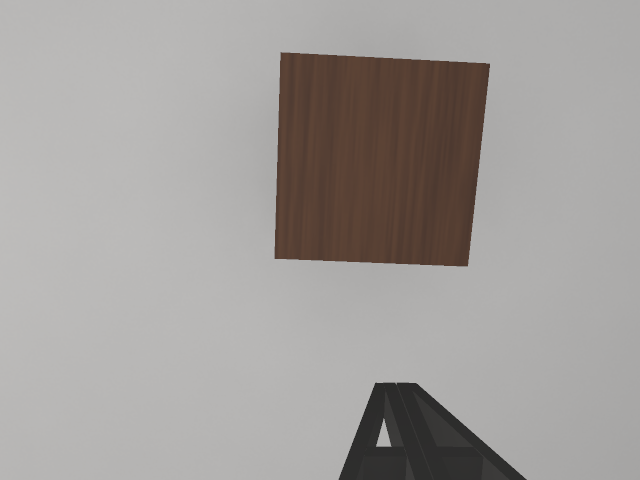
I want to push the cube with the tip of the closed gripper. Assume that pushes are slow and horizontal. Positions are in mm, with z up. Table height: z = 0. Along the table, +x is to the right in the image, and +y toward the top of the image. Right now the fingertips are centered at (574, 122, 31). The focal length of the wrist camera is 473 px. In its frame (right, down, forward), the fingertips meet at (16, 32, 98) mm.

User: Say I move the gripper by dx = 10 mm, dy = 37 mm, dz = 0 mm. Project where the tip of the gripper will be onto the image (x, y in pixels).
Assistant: (451, 221)

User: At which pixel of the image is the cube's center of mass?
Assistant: (366, 161)

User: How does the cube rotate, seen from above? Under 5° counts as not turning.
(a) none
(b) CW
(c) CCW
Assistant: c
